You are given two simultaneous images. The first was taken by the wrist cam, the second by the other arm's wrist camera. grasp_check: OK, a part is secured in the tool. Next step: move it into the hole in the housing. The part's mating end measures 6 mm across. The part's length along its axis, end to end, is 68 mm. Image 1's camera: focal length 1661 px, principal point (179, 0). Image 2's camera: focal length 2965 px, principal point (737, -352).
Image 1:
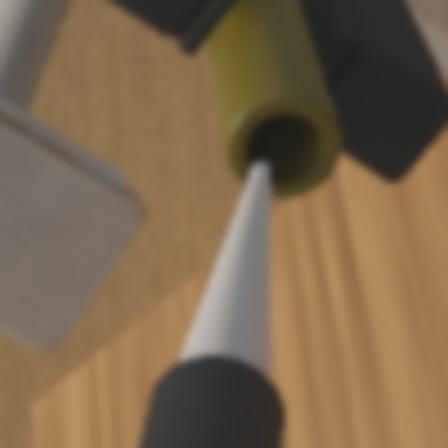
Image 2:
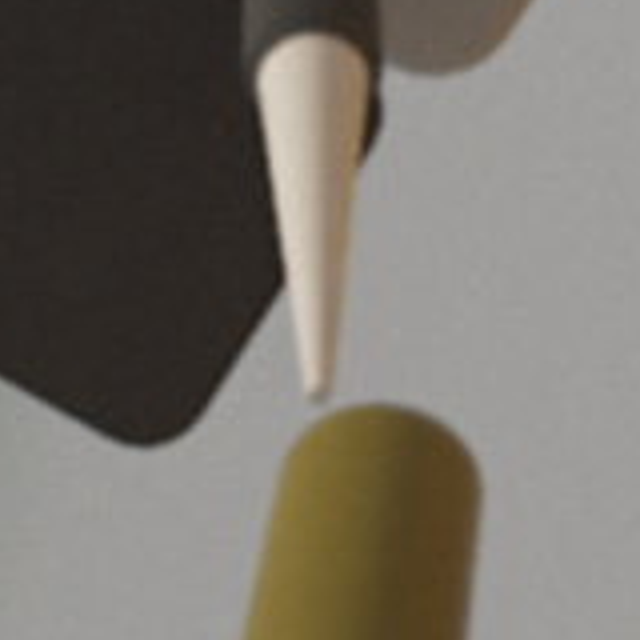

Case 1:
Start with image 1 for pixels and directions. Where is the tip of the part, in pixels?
(261, 170)
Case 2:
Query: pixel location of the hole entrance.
(283, 149)
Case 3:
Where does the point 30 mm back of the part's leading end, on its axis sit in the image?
(214, 427)
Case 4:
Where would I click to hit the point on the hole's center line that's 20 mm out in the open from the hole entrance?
(314, 278)
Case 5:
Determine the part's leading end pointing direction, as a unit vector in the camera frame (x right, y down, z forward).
[0.13, -0.39, 0.91]
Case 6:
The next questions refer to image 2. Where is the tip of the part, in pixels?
(319, 395)
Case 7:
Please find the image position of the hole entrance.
(381, 488)
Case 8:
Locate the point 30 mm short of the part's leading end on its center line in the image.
(313, 57)
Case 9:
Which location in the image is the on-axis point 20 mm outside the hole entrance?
(417, 271)
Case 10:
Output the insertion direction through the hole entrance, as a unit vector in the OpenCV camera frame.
[0.02, 0.29, -0.96]
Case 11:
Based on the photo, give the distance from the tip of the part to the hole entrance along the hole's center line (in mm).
9.3 mm
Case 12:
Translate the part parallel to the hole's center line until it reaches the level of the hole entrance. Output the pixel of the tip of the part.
(296, 504)
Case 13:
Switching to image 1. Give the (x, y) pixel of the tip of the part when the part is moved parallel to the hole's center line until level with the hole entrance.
(250, 117)
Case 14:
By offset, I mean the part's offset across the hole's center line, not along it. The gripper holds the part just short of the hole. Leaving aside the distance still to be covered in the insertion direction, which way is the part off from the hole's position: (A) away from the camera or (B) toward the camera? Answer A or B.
B
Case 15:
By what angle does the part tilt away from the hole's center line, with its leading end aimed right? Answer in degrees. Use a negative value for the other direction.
11
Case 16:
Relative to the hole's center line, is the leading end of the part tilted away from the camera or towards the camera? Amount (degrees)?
0 deg
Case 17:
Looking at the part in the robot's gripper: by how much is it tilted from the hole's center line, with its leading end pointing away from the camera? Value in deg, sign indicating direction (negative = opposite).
0
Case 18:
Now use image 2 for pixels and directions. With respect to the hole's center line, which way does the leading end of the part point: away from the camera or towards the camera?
Away
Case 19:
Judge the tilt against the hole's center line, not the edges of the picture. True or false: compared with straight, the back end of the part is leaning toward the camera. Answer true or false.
true
